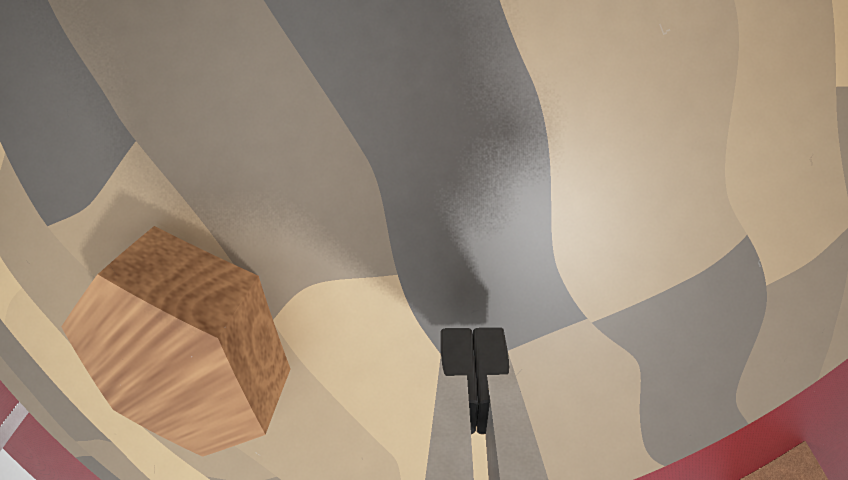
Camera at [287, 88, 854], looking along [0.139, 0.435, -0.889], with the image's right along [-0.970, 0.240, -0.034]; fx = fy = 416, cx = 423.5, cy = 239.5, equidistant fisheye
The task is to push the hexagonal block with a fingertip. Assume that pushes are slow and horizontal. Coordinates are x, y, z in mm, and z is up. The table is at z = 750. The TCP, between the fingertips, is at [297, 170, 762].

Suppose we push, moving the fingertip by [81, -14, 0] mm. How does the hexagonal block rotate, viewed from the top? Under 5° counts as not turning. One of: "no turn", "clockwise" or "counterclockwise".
no turn
